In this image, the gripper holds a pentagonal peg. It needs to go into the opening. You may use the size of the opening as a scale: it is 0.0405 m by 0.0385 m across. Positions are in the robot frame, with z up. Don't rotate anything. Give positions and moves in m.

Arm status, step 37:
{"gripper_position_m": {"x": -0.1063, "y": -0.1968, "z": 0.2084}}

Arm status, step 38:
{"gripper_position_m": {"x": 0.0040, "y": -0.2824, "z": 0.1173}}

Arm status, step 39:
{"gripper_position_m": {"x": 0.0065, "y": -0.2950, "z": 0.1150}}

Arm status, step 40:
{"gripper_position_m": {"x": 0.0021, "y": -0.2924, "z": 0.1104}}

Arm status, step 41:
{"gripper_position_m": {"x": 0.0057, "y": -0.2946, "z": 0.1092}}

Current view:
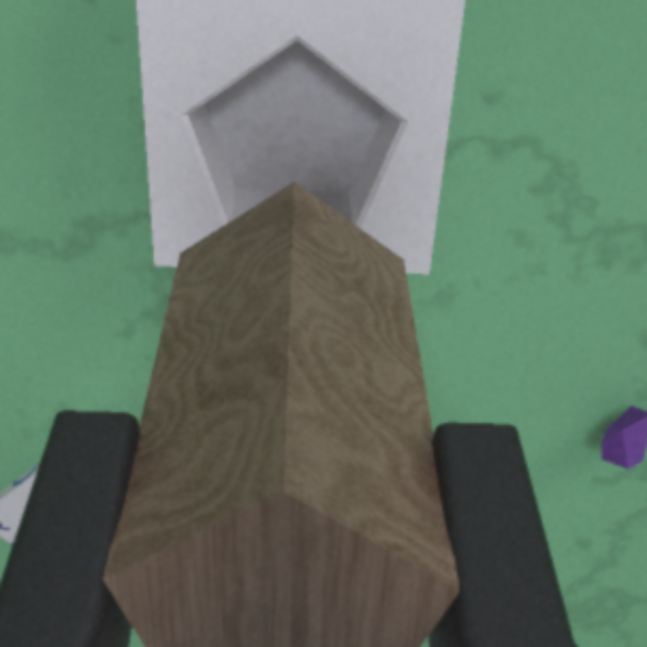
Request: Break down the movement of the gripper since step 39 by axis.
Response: {"x": -0.0008, "y": 0.0004, "z": -0.0058}

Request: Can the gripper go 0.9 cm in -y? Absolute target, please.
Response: {"x": 0.0057, "y": -0.3036, "z": 0.1092}
